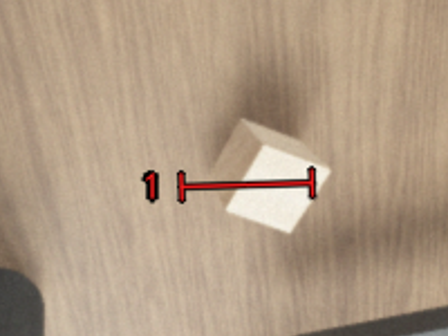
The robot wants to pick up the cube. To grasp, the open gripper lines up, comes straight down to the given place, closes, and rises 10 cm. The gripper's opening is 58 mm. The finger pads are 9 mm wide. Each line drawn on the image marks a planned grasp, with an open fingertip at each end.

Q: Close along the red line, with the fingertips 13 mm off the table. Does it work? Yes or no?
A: Yes
